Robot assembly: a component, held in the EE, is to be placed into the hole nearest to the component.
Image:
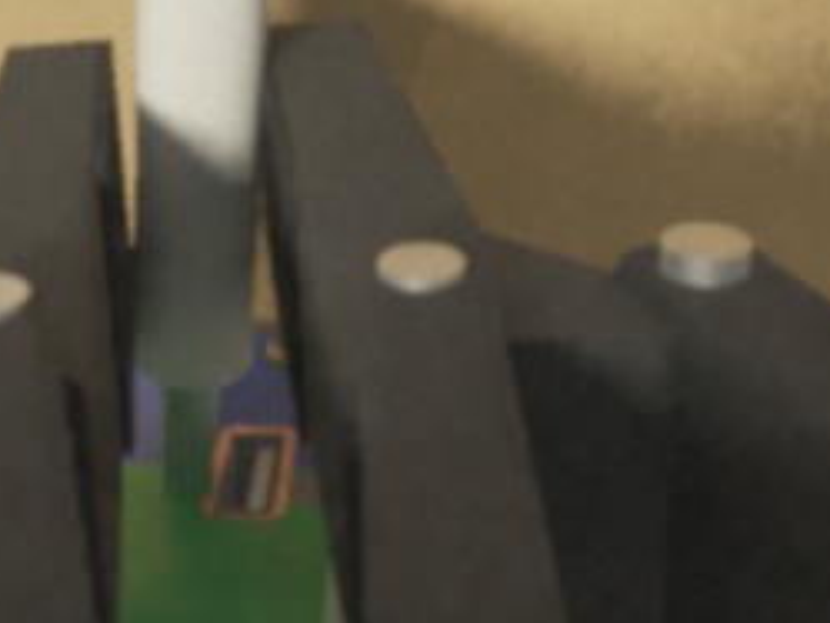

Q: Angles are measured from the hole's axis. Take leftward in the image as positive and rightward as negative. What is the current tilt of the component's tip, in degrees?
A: 5.7°
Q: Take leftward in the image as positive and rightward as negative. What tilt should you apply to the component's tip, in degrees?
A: -5.7°
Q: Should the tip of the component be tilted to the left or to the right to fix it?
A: The tip should be tilted to the right.
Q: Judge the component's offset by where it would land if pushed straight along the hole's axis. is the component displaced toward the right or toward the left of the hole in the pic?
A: toward the left
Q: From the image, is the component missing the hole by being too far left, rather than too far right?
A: Yes
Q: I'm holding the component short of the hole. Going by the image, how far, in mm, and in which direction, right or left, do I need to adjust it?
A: 5.7 mm, right
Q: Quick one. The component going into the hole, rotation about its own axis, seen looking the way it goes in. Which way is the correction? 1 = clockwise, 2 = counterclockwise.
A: 1
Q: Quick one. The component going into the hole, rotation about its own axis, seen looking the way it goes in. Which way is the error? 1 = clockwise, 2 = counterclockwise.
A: 2
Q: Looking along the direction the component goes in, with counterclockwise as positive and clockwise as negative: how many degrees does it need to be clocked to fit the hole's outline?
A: -10.2°
